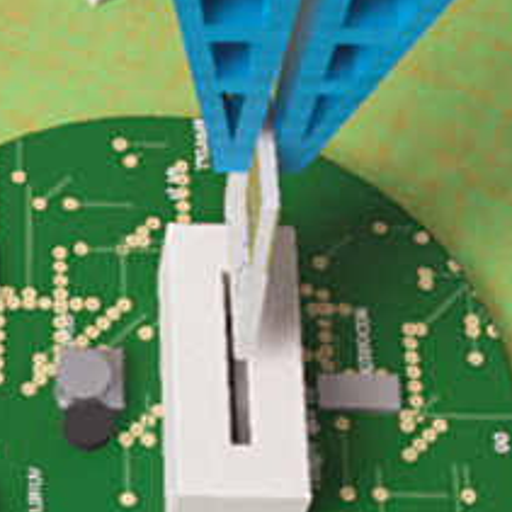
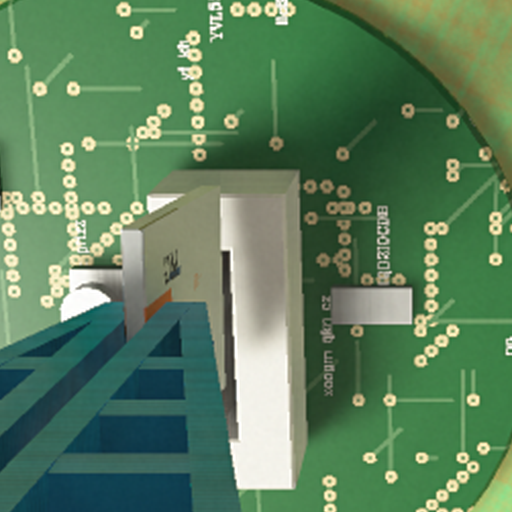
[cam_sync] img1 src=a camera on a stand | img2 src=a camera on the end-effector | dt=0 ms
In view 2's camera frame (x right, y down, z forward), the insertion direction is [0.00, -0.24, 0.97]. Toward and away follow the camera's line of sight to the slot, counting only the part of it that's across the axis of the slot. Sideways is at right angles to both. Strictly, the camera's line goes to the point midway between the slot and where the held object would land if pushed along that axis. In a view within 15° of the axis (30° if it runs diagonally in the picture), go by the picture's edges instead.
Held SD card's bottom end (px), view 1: (238, 279)
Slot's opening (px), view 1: (238, 354)
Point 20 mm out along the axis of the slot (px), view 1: (259, 278)
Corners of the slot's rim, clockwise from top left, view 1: (223, 269), (244, 269), (253, 443), (231, 443)
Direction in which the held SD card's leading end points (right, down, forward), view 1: [0.02, 0.54, 0.84]
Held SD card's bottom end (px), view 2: (214, 286)
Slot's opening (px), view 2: (223, 347)
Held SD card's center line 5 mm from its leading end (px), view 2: (204, 295)
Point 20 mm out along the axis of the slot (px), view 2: (189, 413)
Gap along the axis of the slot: 3 mm
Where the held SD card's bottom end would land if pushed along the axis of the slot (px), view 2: (219, 277)
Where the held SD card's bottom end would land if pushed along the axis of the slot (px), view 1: (234, 292)
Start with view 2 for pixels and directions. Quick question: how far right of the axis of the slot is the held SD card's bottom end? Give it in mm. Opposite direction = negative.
-4
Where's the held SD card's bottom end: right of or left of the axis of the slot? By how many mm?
Left, 4 mm
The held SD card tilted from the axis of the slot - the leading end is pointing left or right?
Right
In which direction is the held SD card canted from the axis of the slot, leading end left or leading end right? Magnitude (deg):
Right, 4°
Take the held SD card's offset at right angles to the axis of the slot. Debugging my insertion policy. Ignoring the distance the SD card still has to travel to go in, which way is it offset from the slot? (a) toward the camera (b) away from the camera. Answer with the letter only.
a
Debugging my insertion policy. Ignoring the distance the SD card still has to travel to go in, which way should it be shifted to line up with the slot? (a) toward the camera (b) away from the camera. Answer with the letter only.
b
